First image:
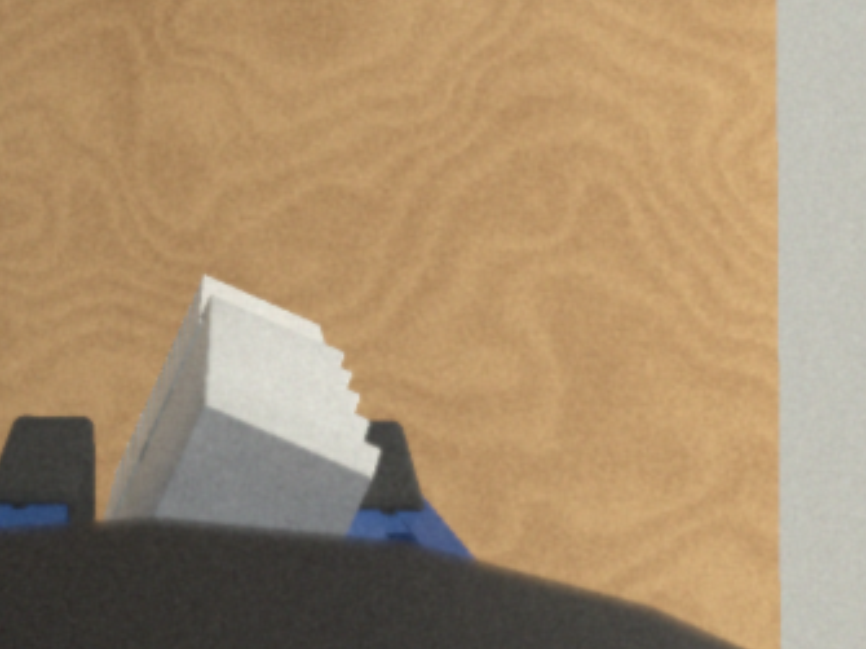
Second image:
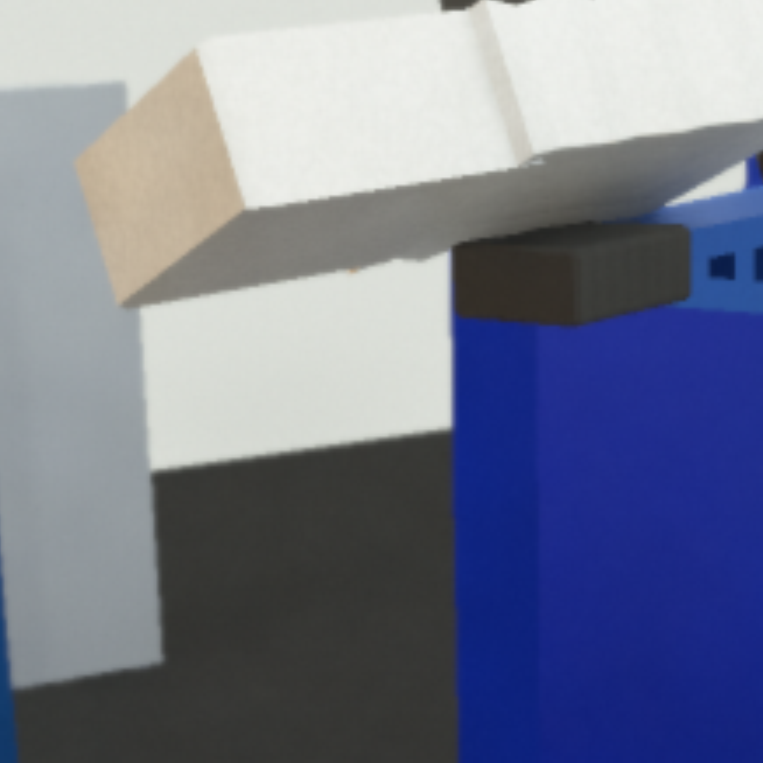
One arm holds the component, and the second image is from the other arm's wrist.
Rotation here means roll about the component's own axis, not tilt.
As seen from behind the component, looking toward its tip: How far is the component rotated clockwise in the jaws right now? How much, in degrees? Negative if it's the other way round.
23

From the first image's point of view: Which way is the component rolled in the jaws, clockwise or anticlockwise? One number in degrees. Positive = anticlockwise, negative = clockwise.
-23
